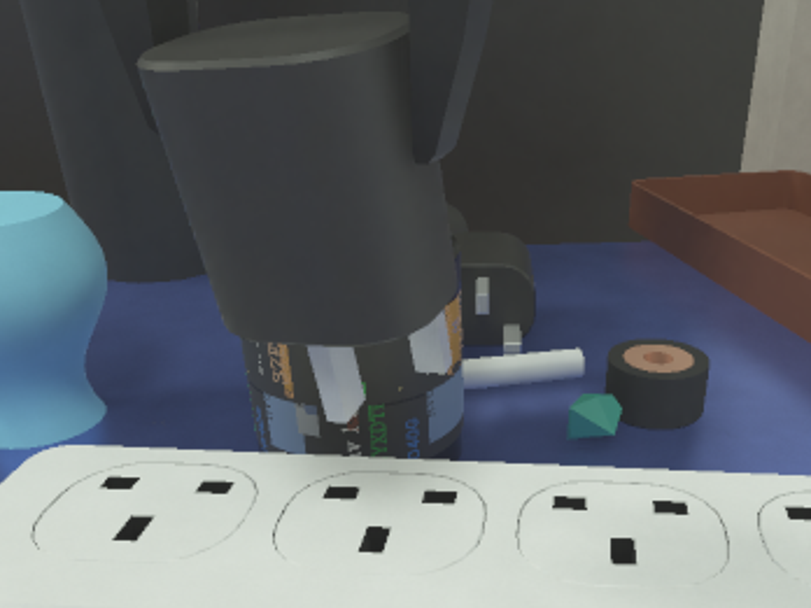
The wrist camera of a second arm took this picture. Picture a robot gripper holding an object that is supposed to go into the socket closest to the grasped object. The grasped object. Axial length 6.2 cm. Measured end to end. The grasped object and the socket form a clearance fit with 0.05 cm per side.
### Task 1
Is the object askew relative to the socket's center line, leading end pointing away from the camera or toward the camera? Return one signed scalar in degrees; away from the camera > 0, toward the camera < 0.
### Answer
4
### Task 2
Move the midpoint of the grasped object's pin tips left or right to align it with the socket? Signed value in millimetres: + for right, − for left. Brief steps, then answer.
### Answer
Leading end at [363, 390], socket at [382, 519]
Gap along the axis ≈ 31.4 mm
Pushed straight in, it lands at [375, 525]
Its miss has a component of 6.9 px left
Scale that way ≈ 4.78 px/mm
Offset = 6.9 / 4.78 = 1.4 mm
So: 1.4
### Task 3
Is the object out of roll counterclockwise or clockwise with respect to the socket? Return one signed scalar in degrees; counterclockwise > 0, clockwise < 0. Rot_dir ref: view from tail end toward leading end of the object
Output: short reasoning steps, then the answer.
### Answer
Across its leading end, its midline runs from [298, 386] to [432, 395]
Matched to the socket, that would run from [292, 394] to [436, 386]
So it's rolled about 13° clockwise
So: -13
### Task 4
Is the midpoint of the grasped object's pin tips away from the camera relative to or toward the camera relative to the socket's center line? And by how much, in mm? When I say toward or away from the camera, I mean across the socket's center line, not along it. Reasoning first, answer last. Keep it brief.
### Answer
Leading end at [363, 390], socket at [382, 519]
Gap along the axis ≈ 31.4 mm
Pushed straight in, it lands at [375, 525]
Its miss has a component of 6.0 px toward the camera
Scale that way ≈ 2.64 px/mm
Offset = 6.0 / 2.64 = 2.3 mm
So: Toward, 2.3 mm
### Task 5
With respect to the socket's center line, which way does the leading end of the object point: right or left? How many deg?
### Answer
Right, 7°
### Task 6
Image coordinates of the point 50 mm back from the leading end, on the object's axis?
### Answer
[298, 119]
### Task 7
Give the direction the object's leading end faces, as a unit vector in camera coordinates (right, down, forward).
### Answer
[0.10, 0.80, 0.60]
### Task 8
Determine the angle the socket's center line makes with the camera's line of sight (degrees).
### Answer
56°
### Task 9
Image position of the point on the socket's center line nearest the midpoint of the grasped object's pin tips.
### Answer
[371, 385]
